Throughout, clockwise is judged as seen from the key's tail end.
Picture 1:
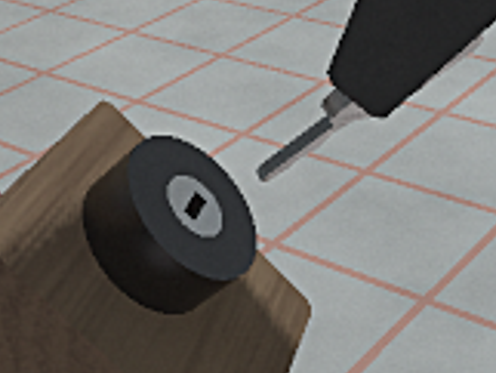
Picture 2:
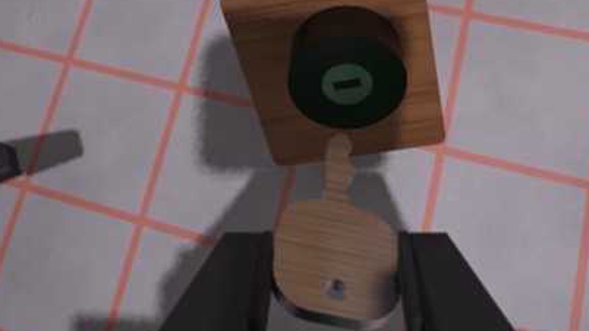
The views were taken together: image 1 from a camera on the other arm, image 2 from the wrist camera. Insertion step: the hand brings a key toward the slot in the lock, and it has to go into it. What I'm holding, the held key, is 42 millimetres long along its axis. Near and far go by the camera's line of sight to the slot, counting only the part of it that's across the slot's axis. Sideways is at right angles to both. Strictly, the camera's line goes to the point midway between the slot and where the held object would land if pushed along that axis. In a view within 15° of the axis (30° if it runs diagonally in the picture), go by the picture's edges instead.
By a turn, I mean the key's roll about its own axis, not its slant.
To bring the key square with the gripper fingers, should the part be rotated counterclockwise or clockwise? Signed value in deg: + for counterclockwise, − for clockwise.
14
